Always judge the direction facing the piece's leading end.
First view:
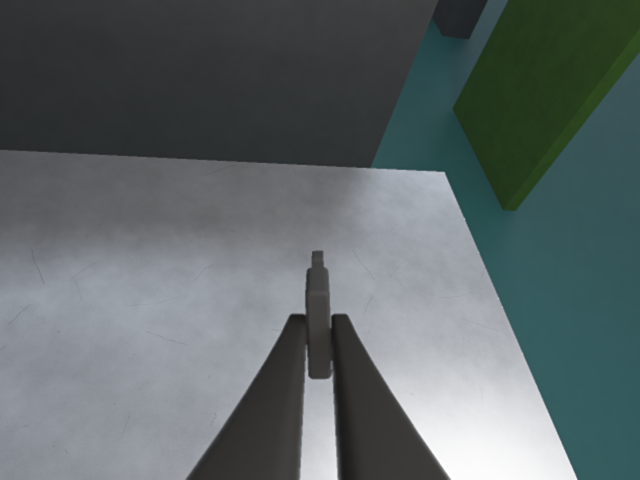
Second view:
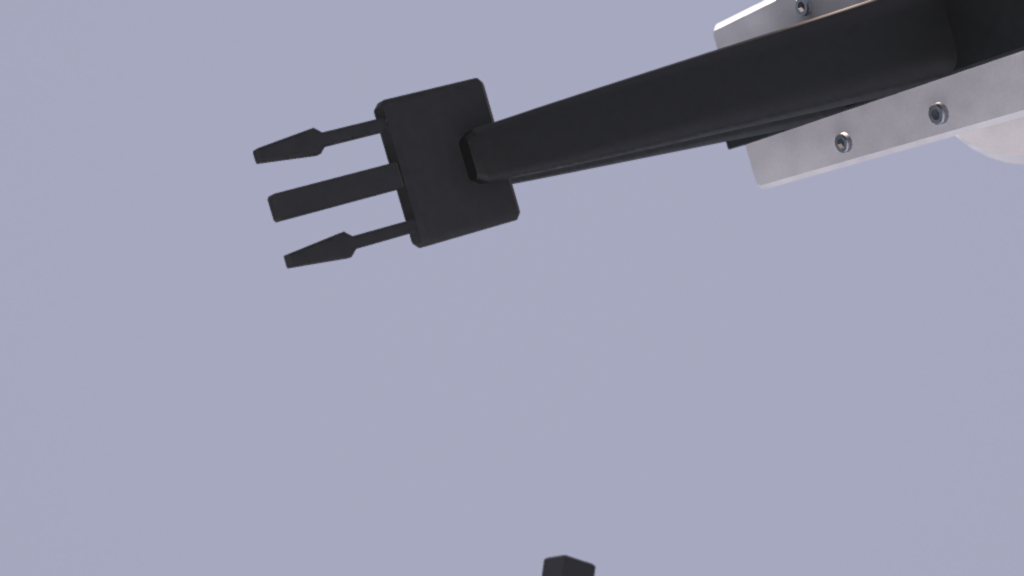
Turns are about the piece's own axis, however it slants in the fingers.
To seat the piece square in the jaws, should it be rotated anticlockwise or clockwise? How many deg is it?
1.7 degrees anticlockwise
